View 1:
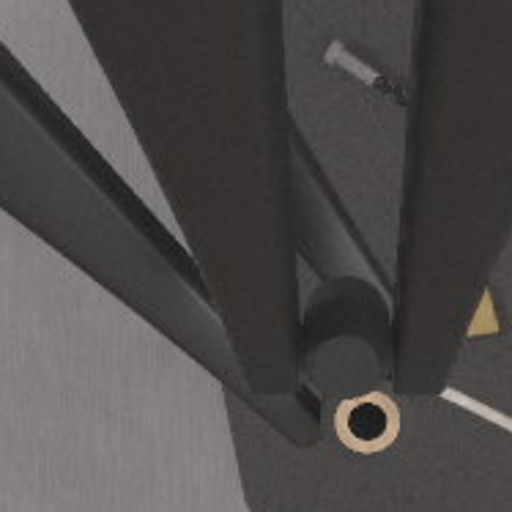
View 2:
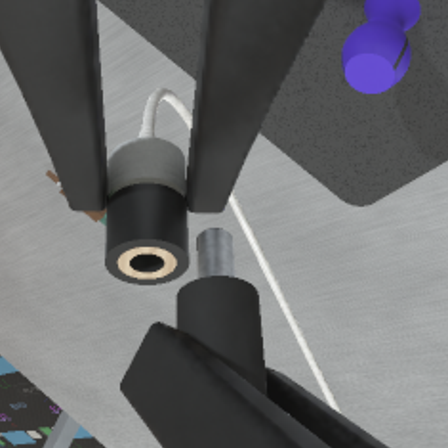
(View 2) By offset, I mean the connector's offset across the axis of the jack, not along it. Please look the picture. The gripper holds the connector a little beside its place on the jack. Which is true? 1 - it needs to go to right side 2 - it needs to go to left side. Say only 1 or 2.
2
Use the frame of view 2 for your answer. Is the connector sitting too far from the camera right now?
No
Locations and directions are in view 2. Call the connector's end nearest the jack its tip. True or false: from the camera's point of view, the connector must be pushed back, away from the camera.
True
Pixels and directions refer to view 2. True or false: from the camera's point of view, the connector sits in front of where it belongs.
True
